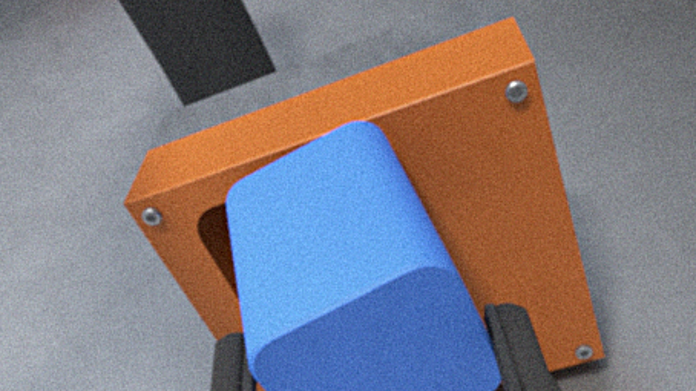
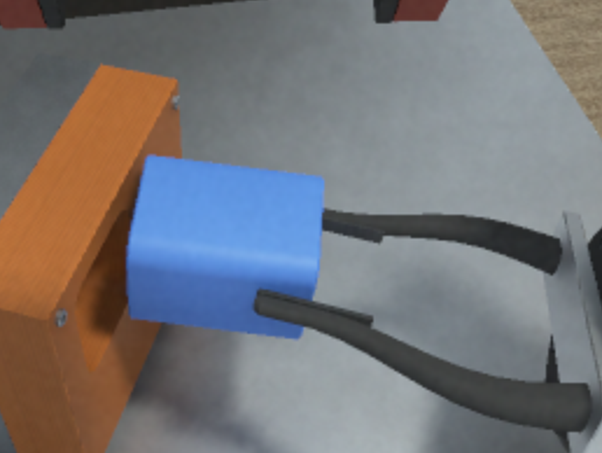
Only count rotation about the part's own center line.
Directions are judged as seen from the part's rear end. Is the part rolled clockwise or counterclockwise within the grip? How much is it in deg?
20 degrees counterclockwise
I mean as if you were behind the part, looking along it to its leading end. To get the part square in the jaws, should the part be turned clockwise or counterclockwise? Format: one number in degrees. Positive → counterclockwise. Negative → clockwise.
-20
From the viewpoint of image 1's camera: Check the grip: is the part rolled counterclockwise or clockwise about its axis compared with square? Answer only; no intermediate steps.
counterclockwise
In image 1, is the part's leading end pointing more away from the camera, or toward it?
away
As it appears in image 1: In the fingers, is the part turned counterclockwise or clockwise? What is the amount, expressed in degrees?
20 degrees counterclockwise
